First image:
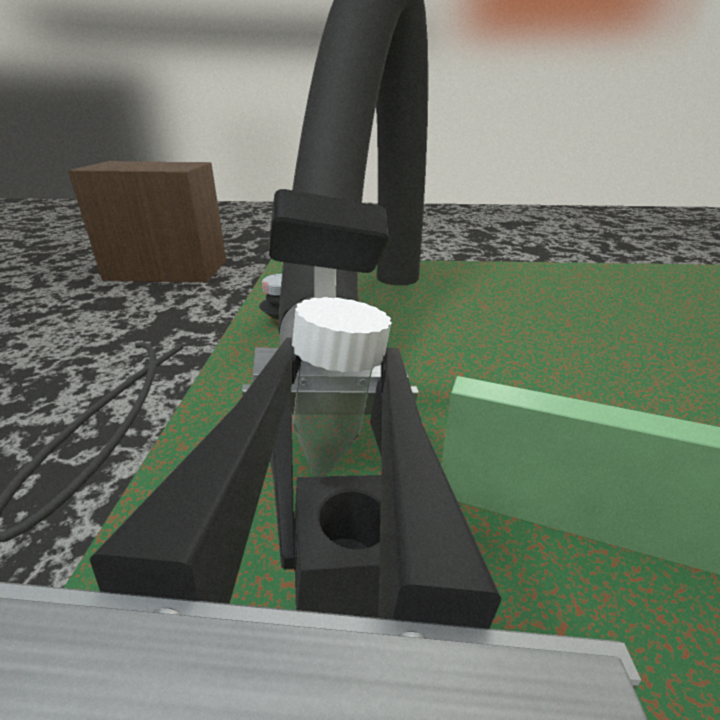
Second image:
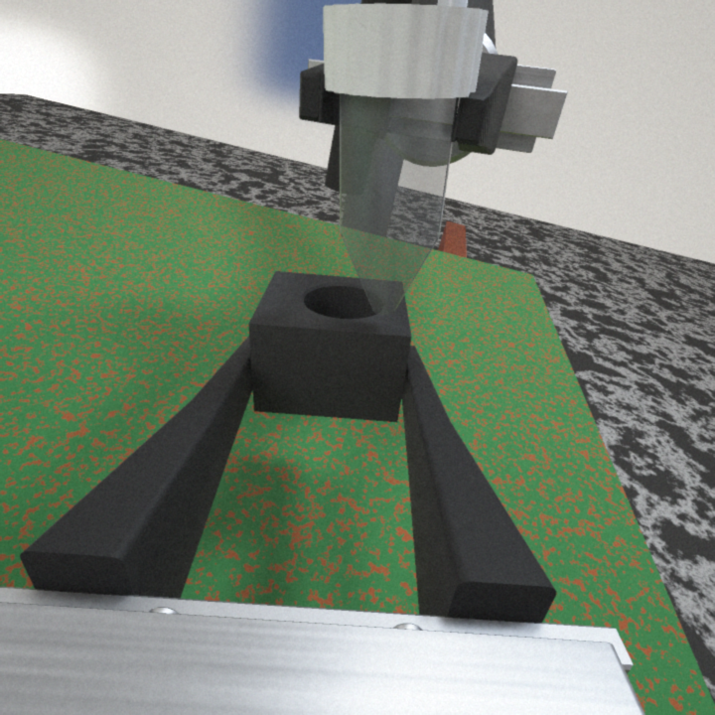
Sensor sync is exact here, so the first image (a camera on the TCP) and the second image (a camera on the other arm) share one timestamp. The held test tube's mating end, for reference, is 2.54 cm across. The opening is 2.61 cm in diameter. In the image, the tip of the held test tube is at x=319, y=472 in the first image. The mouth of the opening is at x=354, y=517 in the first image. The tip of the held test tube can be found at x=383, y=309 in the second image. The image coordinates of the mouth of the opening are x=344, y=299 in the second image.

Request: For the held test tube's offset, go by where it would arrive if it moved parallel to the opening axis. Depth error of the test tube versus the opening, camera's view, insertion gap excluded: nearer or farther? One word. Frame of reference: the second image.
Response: nearer

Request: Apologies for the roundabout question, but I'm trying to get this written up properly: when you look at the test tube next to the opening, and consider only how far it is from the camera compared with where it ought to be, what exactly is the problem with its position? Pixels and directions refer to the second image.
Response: It's too close to the camera

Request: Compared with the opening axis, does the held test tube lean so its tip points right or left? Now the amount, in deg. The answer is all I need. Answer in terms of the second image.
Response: 3° right

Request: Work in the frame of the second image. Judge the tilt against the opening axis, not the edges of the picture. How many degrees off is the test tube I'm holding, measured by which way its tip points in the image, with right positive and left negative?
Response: 3°

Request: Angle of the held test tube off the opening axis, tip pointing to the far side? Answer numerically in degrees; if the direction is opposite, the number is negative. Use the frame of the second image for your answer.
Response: 4
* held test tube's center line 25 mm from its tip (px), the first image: x=327, y=419
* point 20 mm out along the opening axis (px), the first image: x=360, y=478
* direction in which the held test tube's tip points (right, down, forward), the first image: [-0.16, 0.89, 0.43]
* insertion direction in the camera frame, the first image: [-0.12, 0.86, 0.50]
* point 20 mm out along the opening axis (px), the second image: x=348, y=238
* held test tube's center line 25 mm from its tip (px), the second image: x=389, y=223
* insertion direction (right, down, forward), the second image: [-0.08, 0.84, 0.53]
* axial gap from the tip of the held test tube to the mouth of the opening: 5.8 mm
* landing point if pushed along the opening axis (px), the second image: x=381, y=327
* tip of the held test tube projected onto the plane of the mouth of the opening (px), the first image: x=318, y=482

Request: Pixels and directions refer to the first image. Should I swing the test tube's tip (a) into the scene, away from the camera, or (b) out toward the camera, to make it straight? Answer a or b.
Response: a

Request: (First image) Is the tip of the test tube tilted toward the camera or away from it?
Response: toward
